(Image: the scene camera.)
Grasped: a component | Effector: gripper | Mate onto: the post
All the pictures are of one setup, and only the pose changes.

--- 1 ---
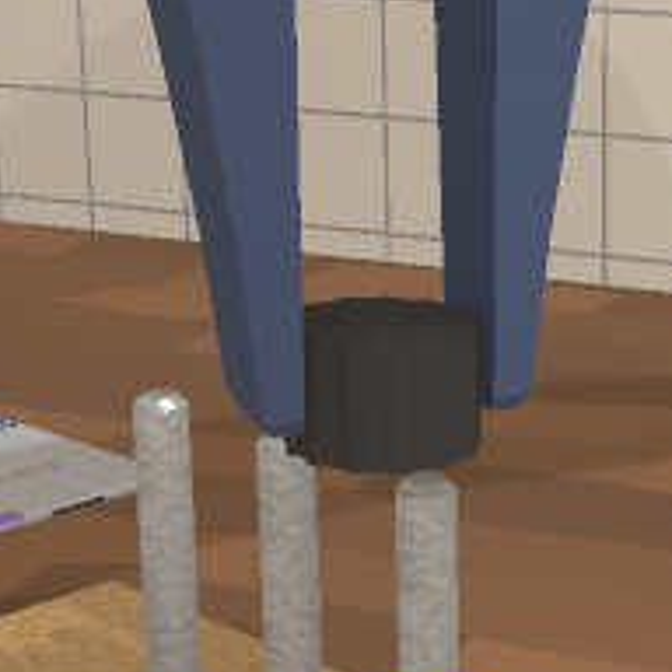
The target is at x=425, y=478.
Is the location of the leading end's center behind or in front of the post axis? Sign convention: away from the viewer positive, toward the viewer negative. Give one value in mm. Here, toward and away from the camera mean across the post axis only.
-6.9
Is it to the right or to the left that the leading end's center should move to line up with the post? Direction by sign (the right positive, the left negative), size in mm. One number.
4.4
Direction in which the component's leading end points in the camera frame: [-0.05, 0.97, 0.25]
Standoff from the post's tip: 6.1 mm

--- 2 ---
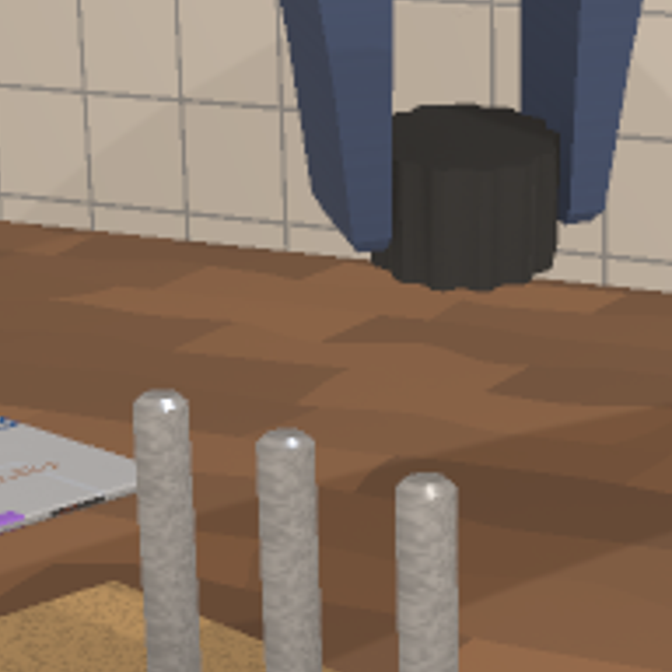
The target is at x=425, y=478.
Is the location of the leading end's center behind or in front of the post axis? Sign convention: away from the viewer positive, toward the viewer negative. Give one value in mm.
8.0
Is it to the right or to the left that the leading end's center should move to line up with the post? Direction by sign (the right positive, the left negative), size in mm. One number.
-4.5
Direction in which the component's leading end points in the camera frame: [-0.06, 0.89, 0.45]
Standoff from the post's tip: 22.9 mm

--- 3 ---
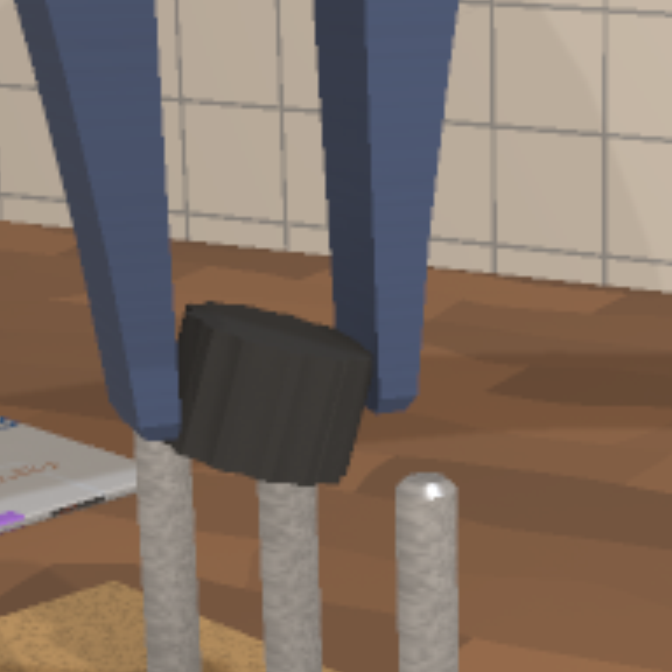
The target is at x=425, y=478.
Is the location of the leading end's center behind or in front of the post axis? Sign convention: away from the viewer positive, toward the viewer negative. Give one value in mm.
-2.3
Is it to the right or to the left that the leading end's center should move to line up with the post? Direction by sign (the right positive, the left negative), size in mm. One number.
18.1
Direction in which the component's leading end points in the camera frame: [-0.27, 0.95, 0.16]
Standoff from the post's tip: 4.3 mm

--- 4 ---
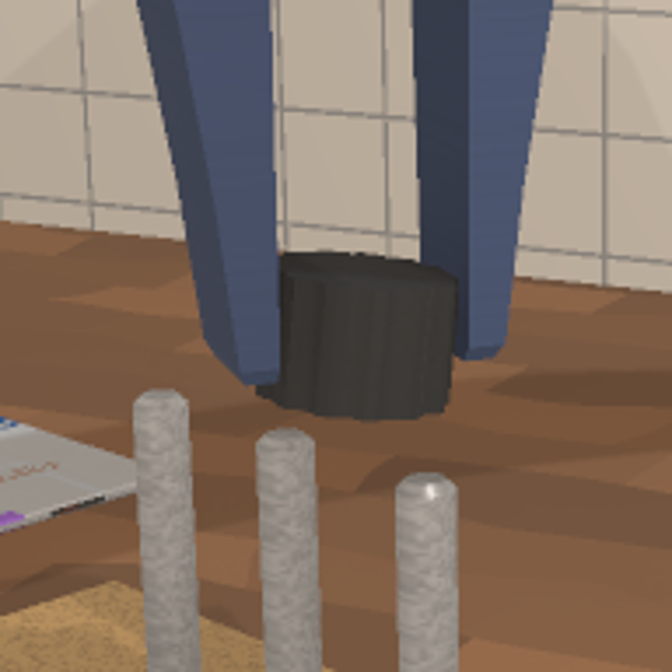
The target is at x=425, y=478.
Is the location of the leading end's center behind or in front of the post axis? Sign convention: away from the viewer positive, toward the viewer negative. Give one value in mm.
-2.4
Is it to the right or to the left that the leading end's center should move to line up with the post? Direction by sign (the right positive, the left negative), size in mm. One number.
7.5
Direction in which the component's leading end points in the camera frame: [-0.12, 0.97, 0.22]
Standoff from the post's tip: 10.1 mm

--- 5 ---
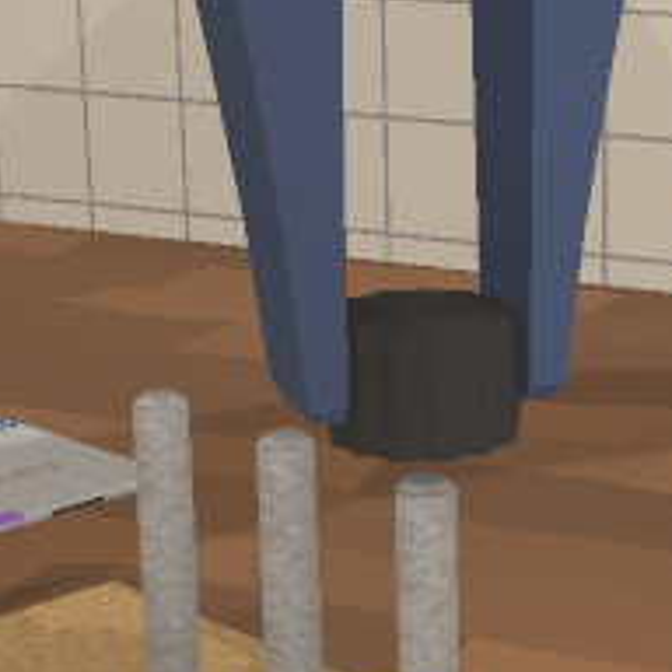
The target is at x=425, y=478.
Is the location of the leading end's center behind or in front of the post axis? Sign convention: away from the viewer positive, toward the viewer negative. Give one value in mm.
0.0
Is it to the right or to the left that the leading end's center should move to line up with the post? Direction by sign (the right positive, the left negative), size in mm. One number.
0.0
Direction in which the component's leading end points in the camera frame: [-0.02, 0.96, 0.28]
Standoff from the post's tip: 5.1 mm

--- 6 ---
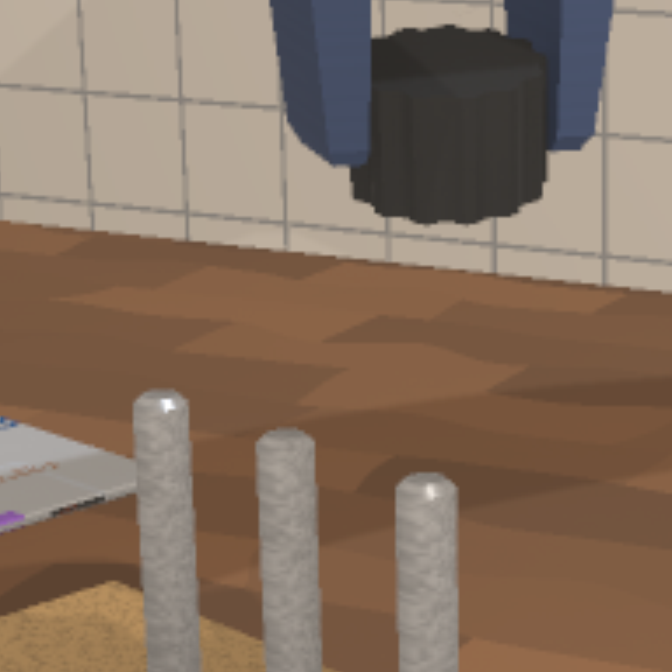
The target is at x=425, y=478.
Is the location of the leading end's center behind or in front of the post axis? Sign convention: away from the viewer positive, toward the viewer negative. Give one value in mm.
-0.9
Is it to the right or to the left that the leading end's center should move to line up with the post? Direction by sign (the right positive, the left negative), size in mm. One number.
-3.0
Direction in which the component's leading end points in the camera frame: [-0.04, 0.87, 0.49]
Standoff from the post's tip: 32.2 mm

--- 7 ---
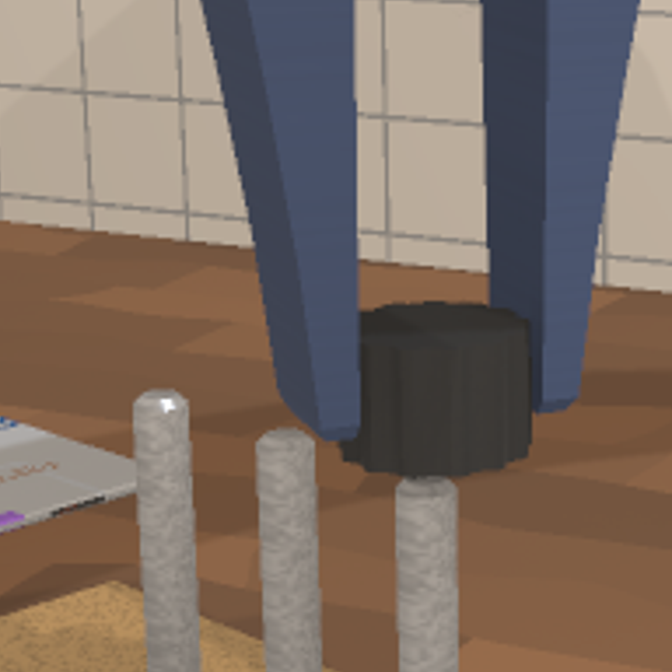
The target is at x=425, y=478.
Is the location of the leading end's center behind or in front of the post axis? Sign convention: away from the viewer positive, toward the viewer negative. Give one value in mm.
-3.6
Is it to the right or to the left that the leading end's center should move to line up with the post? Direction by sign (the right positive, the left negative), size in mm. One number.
-1.1
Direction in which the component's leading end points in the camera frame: [-0.02, 0.96, 0.28]
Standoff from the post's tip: 4.5 mm

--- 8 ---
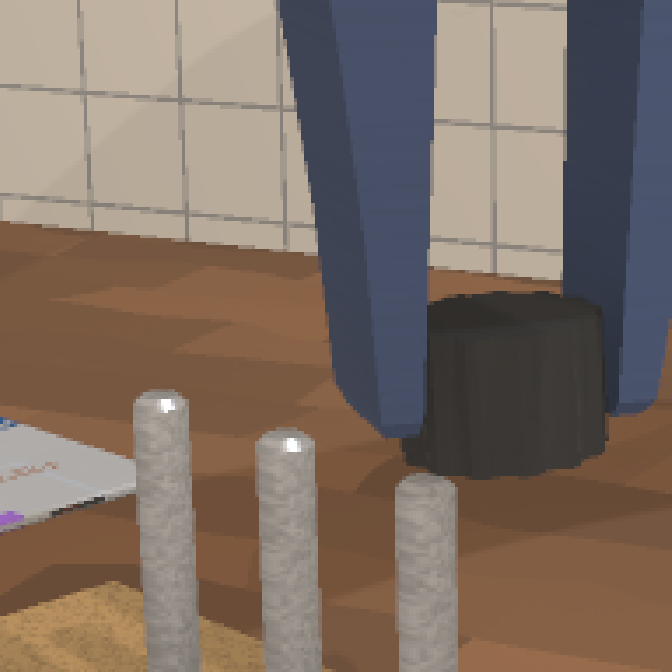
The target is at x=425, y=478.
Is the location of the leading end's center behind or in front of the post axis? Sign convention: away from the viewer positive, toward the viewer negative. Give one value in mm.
-19.8
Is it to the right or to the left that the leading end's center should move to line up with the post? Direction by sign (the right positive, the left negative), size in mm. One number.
-8.2
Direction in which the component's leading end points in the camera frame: [0.03, 0.96, 0.26]
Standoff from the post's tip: 9.7 mm
